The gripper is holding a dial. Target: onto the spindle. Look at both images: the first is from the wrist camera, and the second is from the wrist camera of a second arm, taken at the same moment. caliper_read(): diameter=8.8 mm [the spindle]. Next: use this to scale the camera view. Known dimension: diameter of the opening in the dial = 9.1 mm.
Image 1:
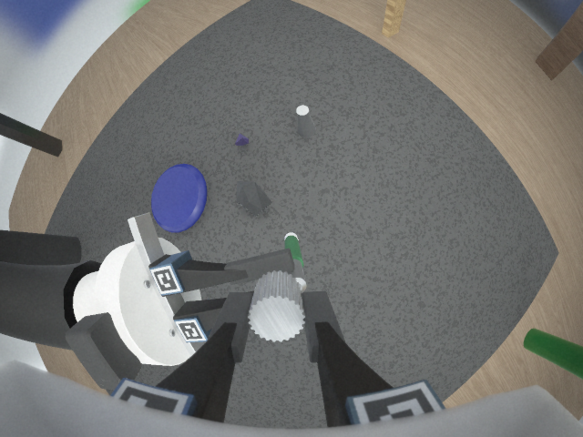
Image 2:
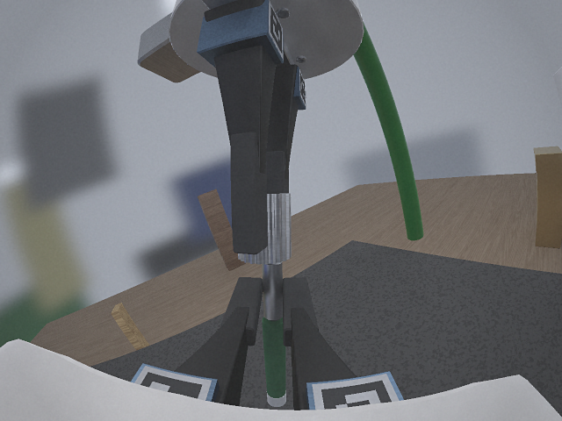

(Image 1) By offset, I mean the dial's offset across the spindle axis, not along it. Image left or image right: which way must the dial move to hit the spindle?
Image right
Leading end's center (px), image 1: (277, 291)
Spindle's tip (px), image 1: (297, 287)
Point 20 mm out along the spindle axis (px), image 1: (300, 310)
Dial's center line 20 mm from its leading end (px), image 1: (276, 314)
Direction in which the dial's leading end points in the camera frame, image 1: [-0.03, -0.15, 0.99]
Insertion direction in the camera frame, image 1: [-0.03, -0.15, 0.99]
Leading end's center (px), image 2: (264, 256)
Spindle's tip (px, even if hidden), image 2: (271, 257)
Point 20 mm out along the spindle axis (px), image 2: (270, 209)
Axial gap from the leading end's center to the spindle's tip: 2.9 mm
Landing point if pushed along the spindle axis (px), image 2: (264, 263)
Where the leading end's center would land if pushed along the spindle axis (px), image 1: (278, 288)
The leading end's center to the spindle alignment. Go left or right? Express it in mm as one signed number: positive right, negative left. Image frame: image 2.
+2.9
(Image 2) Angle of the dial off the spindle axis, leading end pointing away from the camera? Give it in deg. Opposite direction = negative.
0
